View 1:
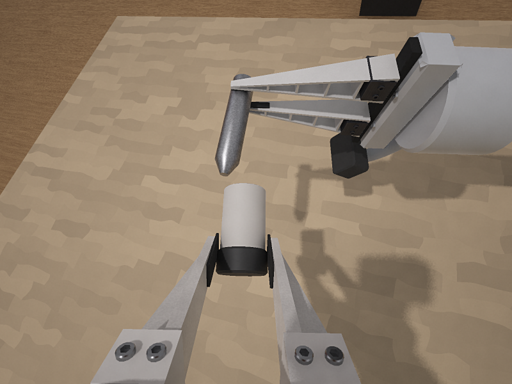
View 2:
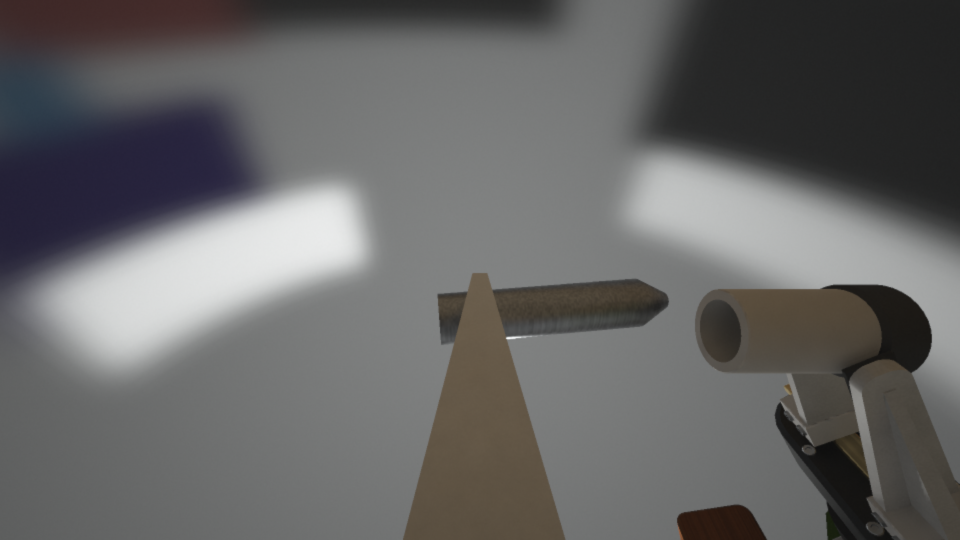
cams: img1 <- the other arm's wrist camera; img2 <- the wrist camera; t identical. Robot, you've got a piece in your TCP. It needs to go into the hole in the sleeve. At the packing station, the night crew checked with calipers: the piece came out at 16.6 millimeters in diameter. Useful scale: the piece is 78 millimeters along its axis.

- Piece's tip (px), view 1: (224, 174)
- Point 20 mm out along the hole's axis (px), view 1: (246, 162)
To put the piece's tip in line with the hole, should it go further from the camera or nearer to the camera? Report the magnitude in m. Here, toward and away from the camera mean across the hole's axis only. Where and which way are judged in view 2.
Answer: Nearer, 0.0101 m
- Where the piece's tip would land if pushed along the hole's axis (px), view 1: (222, 191)
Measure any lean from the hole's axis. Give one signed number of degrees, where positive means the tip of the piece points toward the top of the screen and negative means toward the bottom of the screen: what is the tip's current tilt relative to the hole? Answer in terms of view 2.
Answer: 4.8
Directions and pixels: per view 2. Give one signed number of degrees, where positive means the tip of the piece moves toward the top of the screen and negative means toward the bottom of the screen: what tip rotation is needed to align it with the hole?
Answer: -4.8
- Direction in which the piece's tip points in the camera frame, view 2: [0.99, -0.07, 0.11]
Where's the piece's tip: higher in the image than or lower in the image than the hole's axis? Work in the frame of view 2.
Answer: Higher
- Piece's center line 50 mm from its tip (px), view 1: (237, 112)
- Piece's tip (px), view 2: (663, 300)
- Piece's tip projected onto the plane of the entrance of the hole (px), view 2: (697, 300)
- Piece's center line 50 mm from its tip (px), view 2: (522, 312)
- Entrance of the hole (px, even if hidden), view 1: (245, 190)
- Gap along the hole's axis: 0.0118 m
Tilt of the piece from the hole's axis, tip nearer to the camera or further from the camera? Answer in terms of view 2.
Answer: Further
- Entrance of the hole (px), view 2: (718, 330)
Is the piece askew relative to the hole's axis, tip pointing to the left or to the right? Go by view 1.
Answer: Left
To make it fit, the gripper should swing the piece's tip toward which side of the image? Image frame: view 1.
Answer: Right
